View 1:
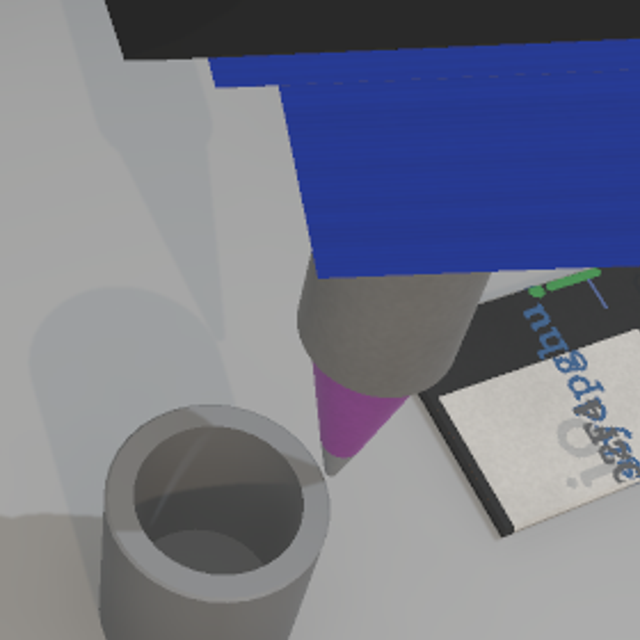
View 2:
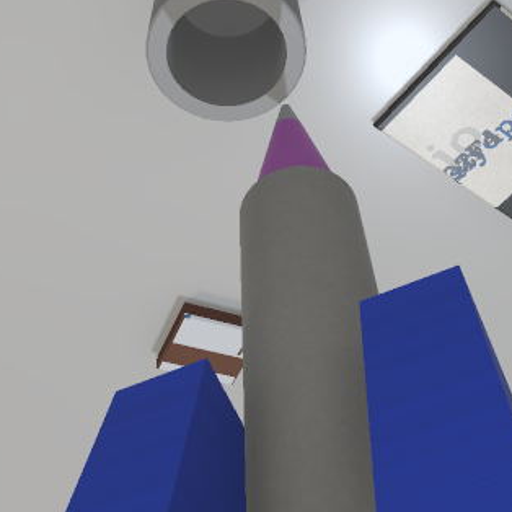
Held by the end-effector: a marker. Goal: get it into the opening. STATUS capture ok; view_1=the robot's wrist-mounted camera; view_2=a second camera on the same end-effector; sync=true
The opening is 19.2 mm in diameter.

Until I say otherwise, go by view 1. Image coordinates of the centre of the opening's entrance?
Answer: x=219, y=498
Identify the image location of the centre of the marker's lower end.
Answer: x=331, y=470
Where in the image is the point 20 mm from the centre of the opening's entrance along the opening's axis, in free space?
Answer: x=239, y=404
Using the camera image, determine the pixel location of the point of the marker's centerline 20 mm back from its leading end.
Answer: x=363, y=374
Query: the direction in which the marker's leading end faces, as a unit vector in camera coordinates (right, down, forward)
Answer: [-0.25, 0.40, 0.88]
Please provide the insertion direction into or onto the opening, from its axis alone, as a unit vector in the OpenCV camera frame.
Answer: [-0.25, 0.40, 0.88]
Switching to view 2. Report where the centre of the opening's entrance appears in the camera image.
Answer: x=227, y=54
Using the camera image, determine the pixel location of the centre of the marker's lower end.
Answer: x=285, y=108
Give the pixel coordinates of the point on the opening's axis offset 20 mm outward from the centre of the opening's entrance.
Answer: x=227, y=121
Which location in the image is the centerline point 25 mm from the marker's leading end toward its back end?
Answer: x=297, y=200
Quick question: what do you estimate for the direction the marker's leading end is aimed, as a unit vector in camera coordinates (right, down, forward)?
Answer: [-0.10, -0.54, 0.83]
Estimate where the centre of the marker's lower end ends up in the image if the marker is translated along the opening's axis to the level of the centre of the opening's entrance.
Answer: x=285, y=104
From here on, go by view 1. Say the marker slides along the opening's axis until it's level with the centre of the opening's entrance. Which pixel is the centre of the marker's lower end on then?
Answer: x=329, y=475
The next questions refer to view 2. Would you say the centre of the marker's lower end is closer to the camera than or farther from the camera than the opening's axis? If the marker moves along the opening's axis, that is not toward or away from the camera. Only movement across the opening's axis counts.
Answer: Farther
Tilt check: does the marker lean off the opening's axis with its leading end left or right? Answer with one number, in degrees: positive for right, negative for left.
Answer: 0
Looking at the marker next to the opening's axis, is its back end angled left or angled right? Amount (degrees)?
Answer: 0°
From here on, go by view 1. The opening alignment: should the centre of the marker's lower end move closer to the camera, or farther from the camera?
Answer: Closer
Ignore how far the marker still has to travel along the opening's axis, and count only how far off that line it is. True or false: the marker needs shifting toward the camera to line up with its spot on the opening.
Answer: True
